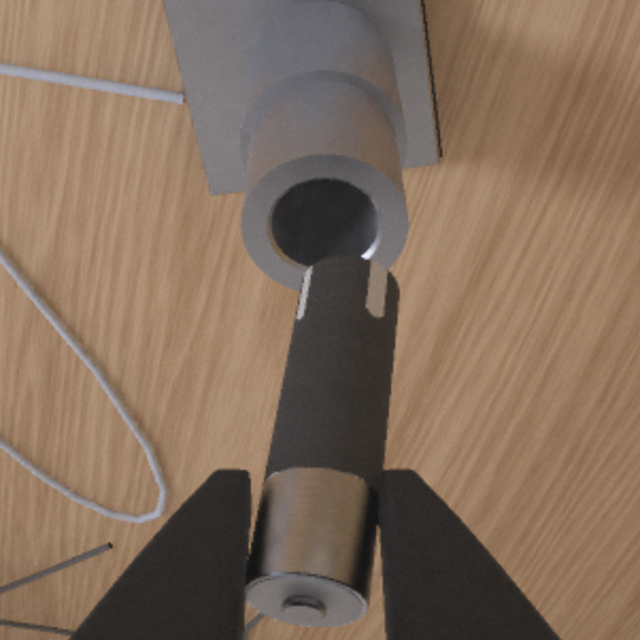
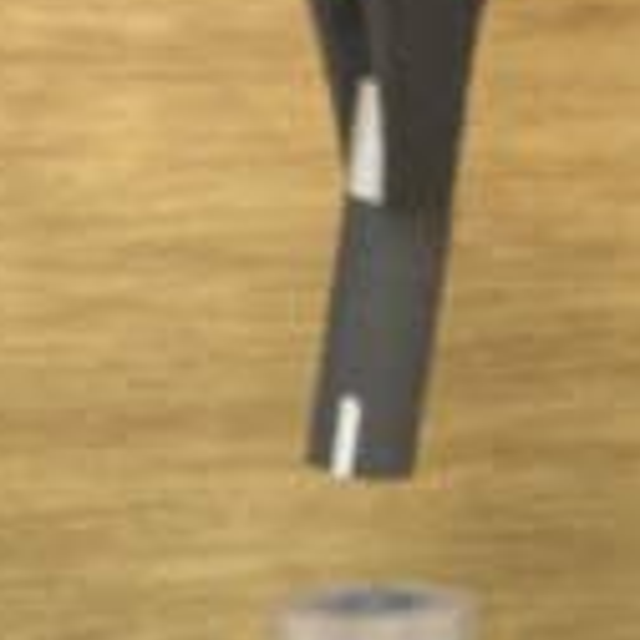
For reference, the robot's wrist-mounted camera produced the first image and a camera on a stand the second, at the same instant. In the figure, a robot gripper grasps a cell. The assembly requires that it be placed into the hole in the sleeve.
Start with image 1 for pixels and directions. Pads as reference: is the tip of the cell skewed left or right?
right
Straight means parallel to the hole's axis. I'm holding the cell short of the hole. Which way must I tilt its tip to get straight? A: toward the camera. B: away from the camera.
B
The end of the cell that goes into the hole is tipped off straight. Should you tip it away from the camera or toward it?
away
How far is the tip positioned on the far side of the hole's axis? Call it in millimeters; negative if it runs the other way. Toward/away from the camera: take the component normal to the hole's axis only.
-0.4
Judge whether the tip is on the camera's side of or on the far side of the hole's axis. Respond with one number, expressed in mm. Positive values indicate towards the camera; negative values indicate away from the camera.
0.4
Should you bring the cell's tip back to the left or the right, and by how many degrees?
The left, 8°
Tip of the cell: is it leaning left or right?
Right.
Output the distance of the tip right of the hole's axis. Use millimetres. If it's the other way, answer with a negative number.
3.6
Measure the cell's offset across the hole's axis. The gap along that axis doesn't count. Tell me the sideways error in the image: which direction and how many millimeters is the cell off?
Right, 3.6 mm
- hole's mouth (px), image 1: (324, 227)
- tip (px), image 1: (350, 288)
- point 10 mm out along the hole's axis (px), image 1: (325, 264)
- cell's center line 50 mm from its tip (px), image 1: (304, 603)
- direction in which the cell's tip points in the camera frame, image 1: [0.13, -0.60, 0.79]
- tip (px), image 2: (359, 468)
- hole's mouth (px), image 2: (373, 599)
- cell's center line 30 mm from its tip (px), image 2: (393, 242)
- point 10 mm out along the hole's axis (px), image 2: (370, 524)
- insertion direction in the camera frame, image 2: [0.03, 0.98, 0.17]
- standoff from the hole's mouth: 16.9 mm
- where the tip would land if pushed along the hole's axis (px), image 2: (363, 595)
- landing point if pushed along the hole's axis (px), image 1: (347, 224)
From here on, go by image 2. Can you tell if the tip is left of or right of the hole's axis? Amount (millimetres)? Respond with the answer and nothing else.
left, 1.2 mm
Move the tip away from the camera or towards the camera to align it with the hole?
towards
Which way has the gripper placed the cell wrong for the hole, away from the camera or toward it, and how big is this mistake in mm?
Away from the camera, 3.4 mm.
